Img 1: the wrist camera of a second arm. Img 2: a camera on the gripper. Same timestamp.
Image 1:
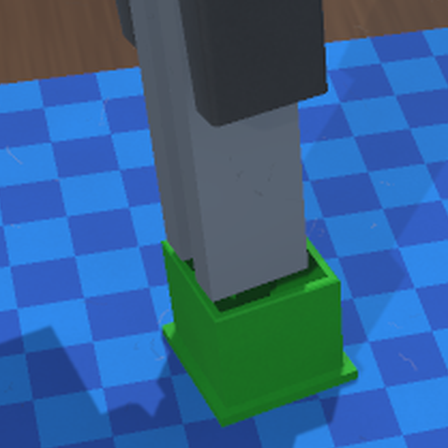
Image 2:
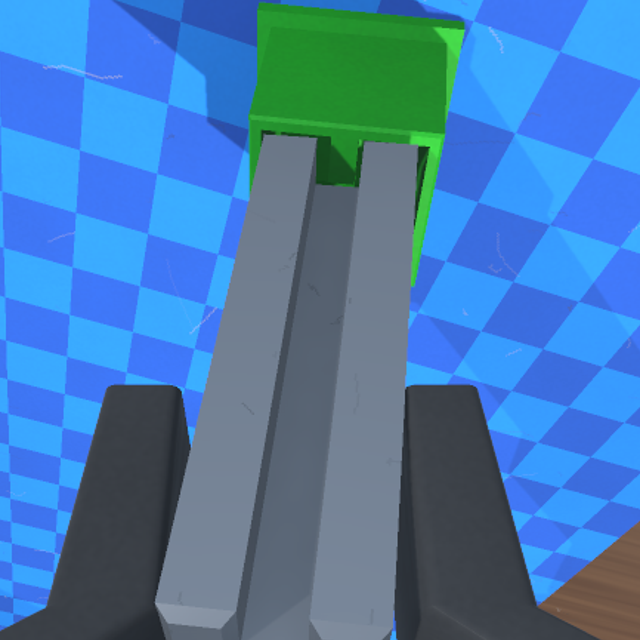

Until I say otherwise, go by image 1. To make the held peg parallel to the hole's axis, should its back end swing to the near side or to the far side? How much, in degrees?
0 degrees
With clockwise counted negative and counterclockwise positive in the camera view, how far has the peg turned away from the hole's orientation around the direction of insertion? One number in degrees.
+2°
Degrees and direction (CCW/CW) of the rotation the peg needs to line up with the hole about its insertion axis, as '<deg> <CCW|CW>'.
2 CW
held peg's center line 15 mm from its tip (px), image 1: (230, 191)
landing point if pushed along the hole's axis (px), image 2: (338, 194)
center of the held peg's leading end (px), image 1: (237, 258)
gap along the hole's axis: 1.2 mm
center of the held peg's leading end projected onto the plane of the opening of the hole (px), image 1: (238, 263)
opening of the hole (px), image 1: (249, 259)
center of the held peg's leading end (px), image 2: (337, 200)
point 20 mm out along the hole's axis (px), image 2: (324, 313)
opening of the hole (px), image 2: (338, 209)
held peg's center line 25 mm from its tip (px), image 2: (319, 334)
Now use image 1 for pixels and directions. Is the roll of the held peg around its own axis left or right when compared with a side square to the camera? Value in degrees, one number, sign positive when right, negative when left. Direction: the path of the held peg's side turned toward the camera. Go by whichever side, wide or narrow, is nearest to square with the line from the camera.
22
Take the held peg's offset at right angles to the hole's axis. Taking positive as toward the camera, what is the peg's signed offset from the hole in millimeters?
+1.0 mm
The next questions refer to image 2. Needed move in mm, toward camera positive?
-2.4 mm
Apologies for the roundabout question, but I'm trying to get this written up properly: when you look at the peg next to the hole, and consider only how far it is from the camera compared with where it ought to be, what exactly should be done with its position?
Move it farther from the camera
